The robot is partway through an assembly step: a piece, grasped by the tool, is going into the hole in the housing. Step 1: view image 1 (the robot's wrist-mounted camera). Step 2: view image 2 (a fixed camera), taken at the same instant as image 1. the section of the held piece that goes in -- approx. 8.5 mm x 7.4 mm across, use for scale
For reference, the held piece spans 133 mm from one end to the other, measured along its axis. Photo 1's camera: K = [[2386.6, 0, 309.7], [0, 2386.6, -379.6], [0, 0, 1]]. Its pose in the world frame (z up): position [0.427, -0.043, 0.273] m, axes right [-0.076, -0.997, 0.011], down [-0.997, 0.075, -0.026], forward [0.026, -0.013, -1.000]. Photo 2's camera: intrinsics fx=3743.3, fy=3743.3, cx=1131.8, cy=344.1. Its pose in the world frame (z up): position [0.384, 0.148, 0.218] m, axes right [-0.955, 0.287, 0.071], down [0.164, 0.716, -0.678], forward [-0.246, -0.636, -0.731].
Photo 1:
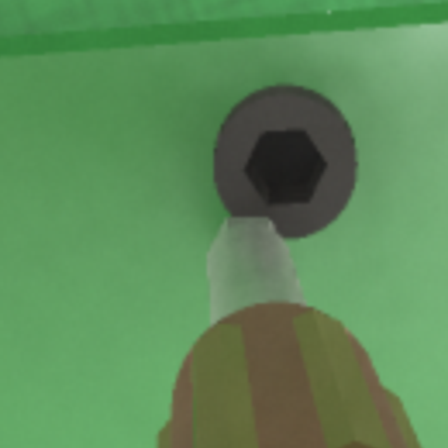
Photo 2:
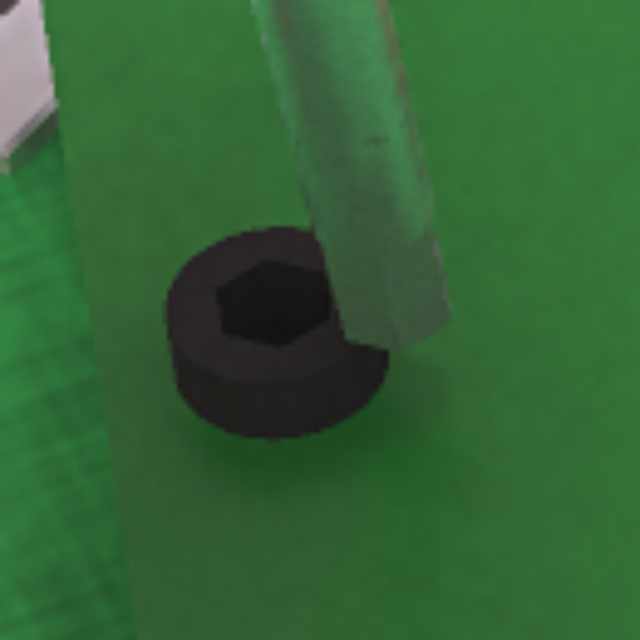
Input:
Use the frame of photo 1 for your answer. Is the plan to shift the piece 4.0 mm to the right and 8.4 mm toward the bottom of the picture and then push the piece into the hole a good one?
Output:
No. That move goes the wrong way. Tilt the piece's rear end 2 degrees to the left and 5 degrees toward the bottom of the picture, pivoting on its tip. Turn it 4 degrees anticlockwise, as seen from its rear end. Shift the piece 4.0 mm to the right and 8.4 mm toward the top of the picture. Then slide it straight in.
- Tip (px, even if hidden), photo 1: (247, 252)
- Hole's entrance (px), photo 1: (285, 167)
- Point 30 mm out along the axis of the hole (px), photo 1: (285, 233)
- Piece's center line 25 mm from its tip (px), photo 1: (254, 290)
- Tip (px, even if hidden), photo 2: (398, 315)
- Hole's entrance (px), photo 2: (274, 303)
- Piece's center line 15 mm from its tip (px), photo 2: (359, 159)
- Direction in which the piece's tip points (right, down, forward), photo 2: [0.03, 0.69, 0.72]
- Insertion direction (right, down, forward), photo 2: [-0.07, 0.68, 0.73]
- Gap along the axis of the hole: 1.6 mm
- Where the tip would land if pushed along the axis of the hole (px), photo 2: (399, 330)
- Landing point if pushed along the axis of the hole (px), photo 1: (247, 248)
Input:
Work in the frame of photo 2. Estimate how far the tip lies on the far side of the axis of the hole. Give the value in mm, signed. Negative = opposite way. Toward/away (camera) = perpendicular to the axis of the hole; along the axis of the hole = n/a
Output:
-4.1
